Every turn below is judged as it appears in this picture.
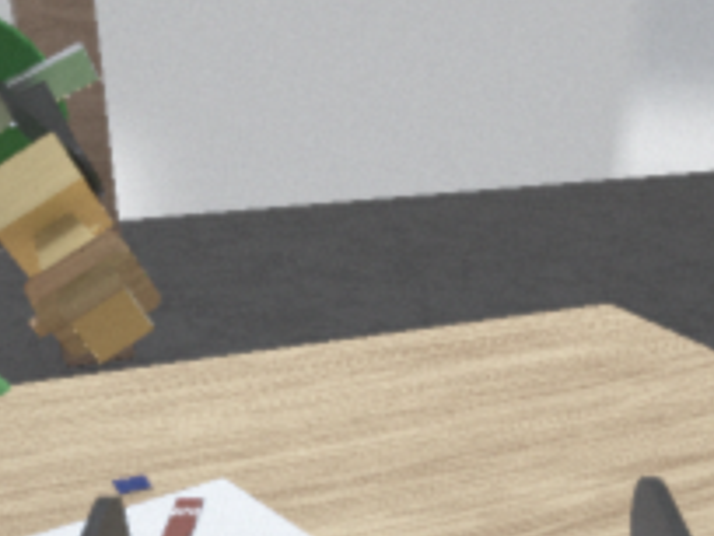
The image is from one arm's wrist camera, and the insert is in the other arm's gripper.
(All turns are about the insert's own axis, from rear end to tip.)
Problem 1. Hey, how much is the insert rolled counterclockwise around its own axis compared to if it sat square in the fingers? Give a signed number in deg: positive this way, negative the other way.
+8
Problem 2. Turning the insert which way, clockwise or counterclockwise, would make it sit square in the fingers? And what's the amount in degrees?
clockwise, 8°
